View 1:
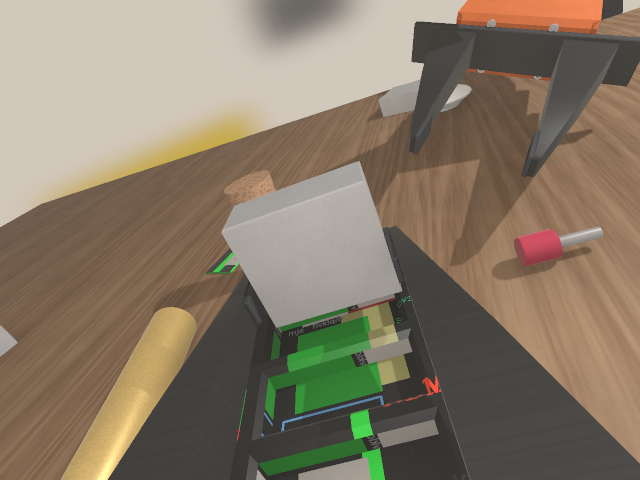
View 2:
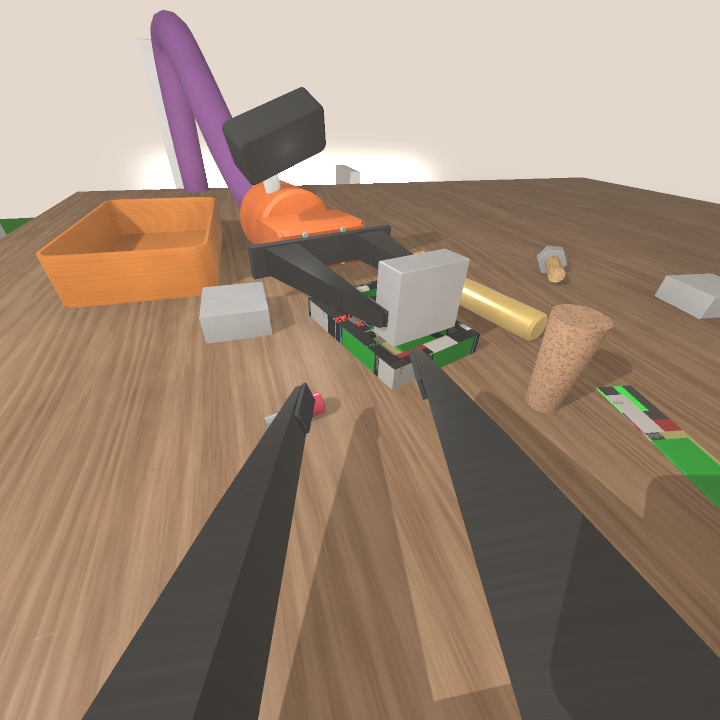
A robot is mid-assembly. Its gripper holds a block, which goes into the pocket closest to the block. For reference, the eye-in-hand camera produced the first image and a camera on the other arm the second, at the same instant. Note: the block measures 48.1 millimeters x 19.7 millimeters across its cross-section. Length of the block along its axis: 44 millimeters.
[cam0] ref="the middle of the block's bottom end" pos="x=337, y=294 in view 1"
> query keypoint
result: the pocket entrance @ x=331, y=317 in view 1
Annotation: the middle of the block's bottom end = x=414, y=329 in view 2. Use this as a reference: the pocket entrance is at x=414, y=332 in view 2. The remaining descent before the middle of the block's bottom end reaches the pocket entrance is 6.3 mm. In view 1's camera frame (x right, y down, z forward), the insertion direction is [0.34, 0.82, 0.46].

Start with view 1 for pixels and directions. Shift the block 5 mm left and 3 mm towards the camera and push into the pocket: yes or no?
Yes. It's already straight, so go ahead.

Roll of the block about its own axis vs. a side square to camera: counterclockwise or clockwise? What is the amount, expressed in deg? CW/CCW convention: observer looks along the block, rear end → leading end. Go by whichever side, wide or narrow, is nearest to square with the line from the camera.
clockwise, 13°

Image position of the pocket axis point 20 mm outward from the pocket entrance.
x=313, y=276

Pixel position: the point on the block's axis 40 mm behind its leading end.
x=297, y=204

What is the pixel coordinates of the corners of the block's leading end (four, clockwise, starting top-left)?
x=283, y=296, x=392, y=263, x=400, y=291, x=278, y=327

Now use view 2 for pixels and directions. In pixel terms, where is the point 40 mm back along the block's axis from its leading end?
x=424, y=266

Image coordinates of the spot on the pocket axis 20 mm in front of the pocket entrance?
x=418, y=304

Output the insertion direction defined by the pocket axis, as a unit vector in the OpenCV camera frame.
[-0.03, 0.81, 0.59]

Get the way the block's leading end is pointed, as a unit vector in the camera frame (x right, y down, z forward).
[-0.04, 0.81, 0.59]

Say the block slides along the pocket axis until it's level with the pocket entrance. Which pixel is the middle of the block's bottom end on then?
x=413, y=337

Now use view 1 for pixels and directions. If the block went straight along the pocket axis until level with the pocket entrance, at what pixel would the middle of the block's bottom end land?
x=342, y=306
